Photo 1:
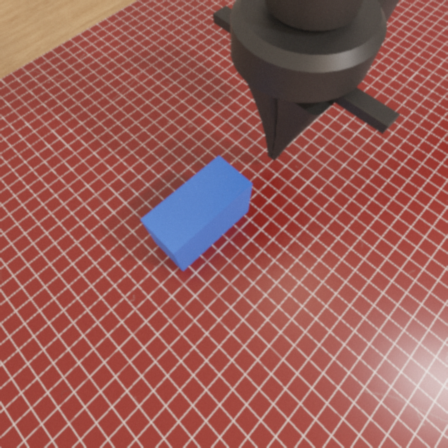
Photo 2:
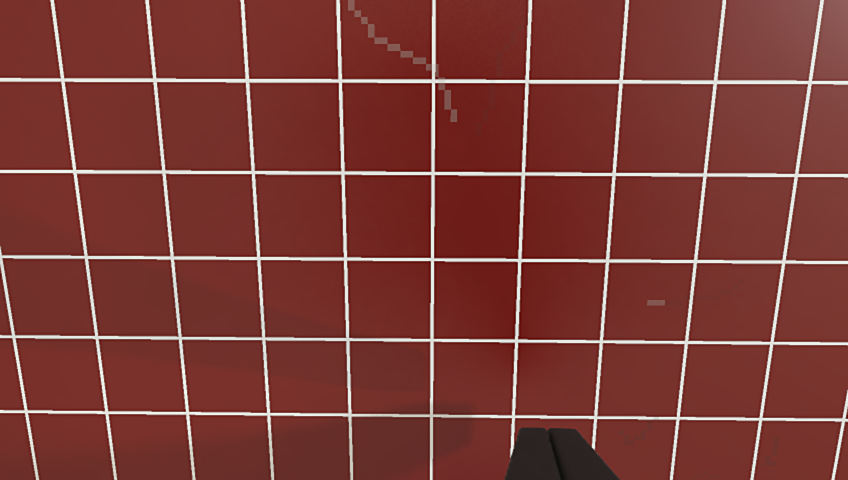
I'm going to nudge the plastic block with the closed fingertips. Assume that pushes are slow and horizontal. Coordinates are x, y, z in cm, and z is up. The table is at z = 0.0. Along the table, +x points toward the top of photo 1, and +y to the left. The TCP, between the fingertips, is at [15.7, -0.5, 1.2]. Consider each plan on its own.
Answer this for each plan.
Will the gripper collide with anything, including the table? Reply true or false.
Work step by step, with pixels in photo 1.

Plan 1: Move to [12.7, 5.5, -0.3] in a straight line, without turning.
Path of the gripper's tip: [273, 156] to [196, 200]
Height above the table: 1.2 cm to -0.3 cm
After 3.9 cm, a finger hits the plastic block at [219, 156].
Answer: true

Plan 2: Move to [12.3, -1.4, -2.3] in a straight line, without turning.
Path of the gripper's tip: [273, 156] to [280, 214]
Height above the table: 1.2 cm to -2.3 cm
After 1.8 cm, a finger hits the table at [276, 182].
Answer: true

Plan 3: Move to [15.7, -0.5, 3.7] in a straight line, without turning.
Path of the gripper's tip: [273, 156] to [278, 135]
Height above the table: 1.2 cm to 3.7 cm
Nothing is in the way.
Answer: false
